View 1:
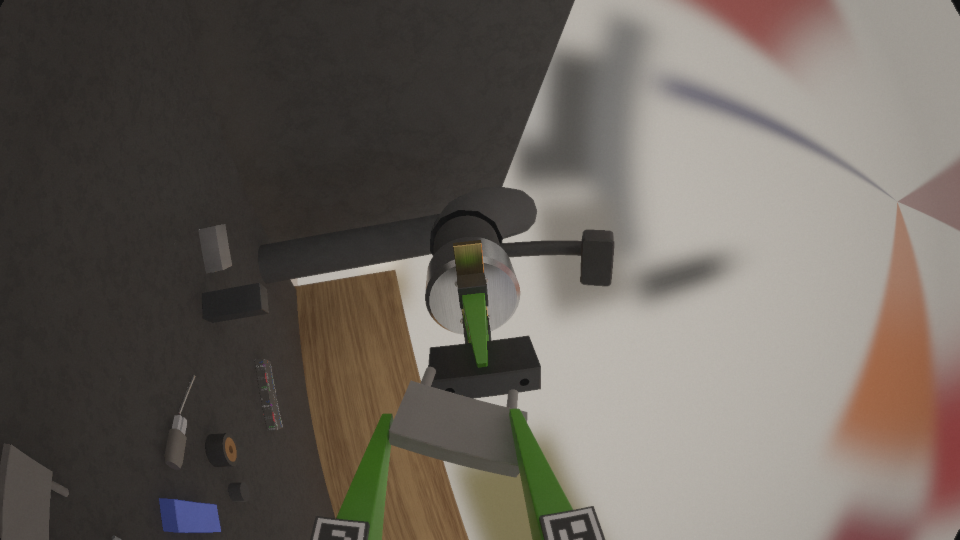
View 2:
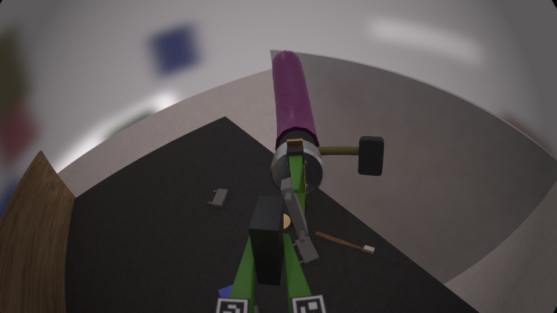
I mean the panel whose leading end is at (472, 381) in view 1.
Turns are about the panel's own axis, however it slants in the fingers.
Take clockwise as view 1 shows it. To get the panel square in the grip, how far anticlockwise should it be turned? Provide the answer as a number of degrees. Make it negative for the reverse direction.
13
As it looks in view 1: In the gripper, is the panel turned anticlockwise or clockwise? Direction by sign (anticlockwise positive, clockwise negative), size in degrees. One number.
-13
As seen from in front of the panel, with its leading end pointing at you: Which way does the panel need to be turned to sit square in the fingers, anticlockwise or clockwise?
clockwise
